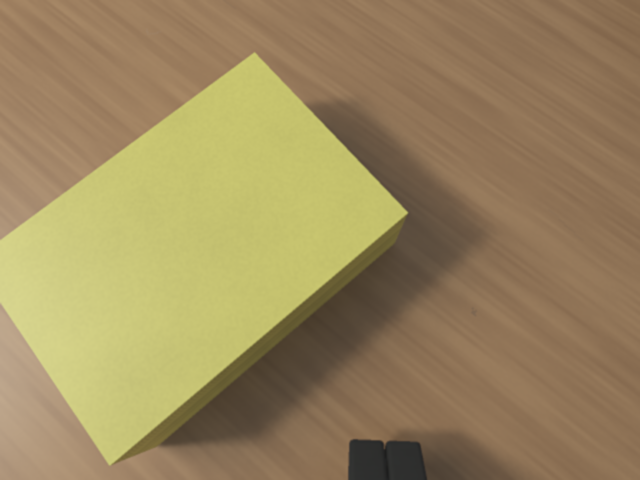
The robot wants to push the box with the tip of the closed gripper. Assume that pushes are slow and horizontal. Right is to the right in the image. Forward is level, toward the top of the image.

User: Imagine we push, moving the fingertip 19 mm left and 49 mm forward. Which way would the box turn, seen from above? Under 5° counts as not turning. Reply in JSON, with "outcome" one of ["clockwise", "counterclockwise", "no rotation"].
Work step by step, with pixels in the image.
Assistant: The push goes from (382, 470) to (294, 244).
In the image, it goes mostly up.
The center of mass is at (205, 251). Projected to the push's height, it's at (211, 257).
The push's line passes right of the center of mass.
Pushing up, right of the center of mass, turns it counterclockwise.
Answer: {"outcome": "counterclockwise"}

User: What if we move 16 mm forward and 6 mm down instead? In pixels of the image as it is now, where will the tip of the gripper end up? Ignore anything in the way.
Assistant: (378, 390)

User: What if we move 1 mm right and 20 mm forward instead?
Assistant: (384, 371)
